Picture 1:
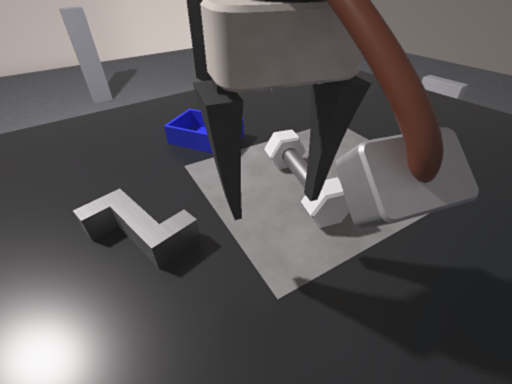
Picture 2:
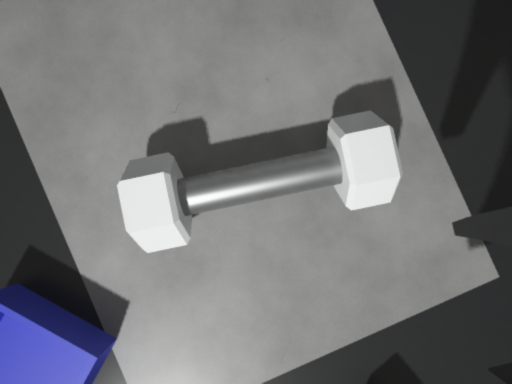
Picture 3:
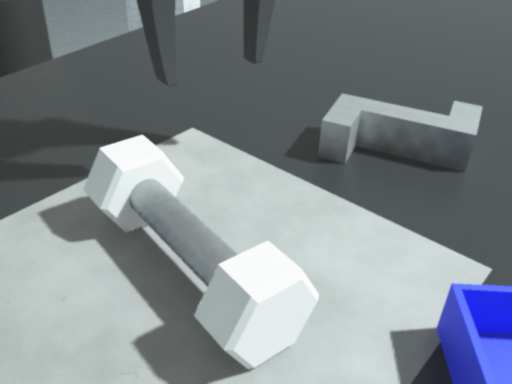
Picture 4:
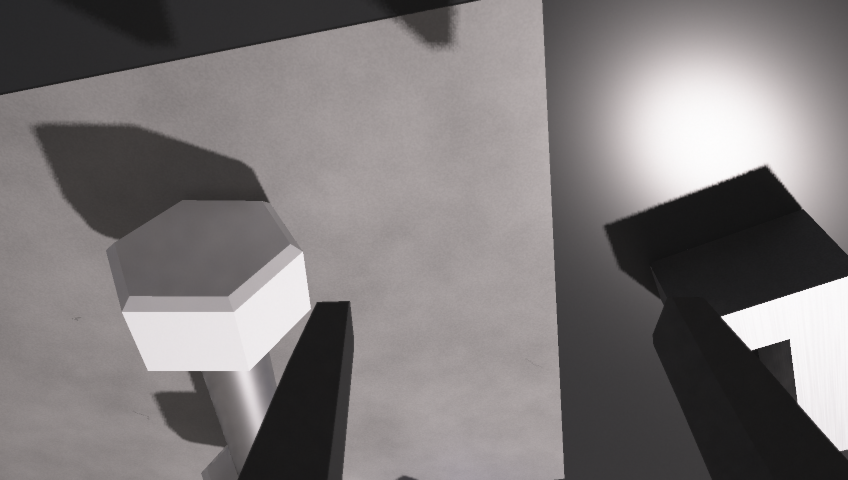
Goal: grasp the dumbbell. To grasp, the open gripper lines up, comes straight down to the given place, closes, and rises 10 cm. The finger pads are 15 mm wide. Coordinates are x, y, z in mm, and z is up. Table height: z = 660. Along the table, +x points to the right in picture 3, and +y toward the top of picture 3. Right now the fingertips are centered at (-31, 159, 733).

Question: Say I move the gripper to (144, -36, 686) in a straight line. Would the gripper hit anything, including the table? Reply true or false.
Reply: true
